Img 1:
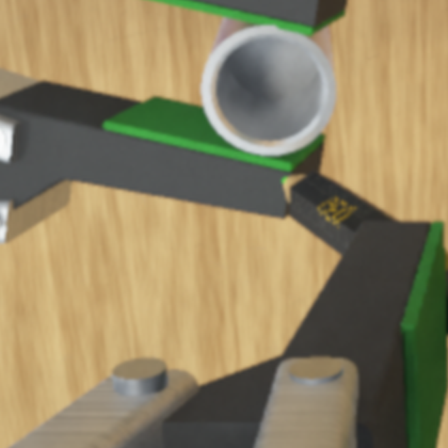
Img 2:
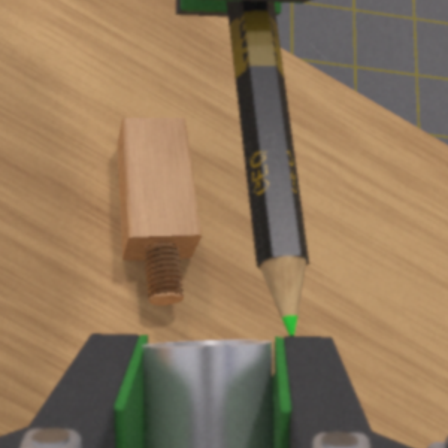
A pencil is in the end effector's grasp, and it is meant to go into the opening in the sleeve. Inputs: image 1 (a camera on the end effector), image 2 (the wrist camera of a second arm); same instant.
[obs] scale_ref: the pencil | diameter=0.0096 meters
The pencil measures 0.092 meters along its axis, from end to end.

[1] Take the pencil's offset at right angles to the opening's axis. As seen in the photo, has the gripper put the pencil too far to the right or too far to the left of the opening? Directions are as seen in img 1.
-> It has put it too far to the right.

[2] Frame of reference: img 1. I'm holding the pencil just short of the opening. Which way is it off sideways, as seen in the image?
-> Right.

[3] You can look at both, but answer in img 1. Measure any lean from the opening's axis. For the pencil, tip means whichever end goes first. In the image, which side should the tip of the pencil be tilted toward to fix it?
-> Right

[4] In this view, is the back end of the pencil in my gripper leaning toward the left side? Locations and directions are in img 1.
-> No

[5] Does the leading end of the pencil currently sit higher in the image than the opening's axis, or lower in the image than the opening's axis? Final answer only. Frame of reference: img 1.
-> lower

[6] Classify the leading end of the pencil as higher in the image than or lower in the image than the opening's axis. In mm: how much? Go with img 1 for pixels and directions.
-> lower, 15.1 mm
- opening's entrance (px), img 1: x=269, y=91
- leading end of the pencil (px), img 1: x=285, y=179
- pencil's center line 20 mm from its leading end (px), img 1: x=330, y=210
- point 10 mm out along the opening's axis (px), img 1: x=268, y=104
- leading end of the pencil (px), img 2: x=291, y=335
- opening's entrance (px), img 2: x=207, y=343
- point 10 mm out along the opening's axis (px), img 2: x=205, y=283
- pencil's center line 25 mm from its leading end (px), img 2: x=275, y=204
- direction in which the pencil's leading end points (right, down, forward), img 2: [0.10, 0.94, -0.32]
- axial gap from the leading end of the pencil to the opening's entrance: 0.7 mm
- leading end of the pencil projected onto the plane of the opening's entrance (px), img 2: x=292, y=339
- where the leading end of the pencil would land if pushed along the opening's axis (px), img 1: x=285, y=178

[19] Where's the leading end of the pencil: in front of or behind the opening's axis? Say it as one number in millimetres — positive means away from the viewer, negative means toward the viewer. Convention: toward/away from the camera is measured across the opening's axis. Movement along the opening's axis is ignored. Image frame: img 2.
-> +4.8

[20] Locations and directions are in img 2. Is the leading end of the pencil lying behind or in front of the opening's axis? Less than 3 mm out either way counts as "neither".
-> behind
